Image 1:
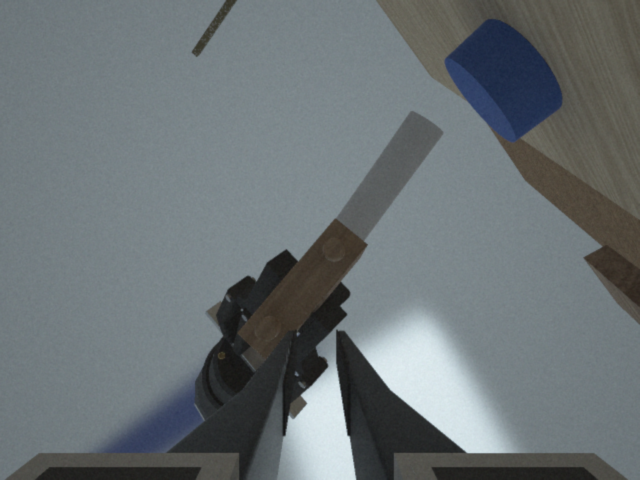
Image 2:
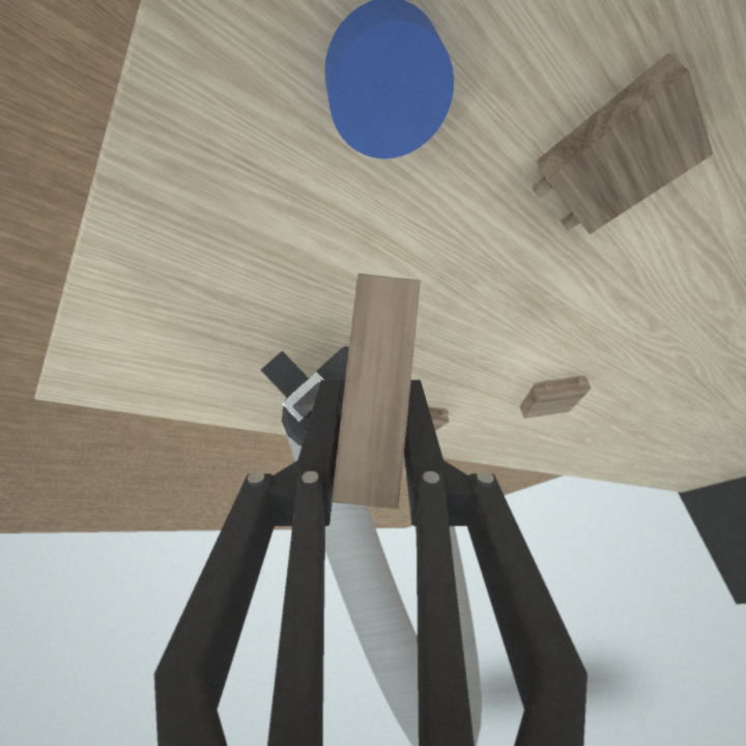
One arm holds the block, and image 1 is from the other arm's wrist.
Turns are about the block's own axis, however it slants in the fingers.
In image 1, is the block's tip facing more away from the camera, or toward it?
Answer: Toward

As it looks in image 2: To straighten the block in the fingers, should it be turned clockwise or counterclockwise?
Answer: Counterclockwise
